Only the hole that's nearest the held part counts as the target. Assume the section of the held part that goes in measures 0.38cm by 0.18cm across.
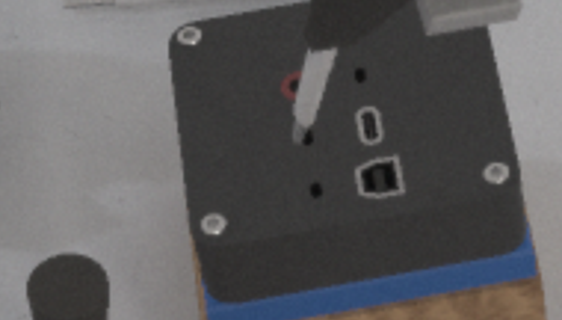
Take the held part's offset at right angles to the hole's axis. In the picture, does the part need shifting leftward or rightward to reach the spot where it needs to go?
It needs shifting rightward.

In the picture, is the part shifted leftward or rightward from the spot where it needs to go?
It's shifted leftward.

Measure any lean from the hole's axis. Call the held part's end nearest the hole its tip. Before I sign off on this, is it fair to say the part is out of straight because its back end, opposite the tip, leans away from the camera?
No

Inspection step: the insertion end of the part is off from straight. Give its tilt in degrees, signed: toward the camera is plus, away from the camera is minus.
-17.2°

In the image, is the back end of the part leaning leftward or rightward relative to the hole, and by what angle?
Rightward, 10.9°

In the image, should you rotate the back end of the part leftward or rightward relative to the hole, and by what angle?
Leftward, 10.9°
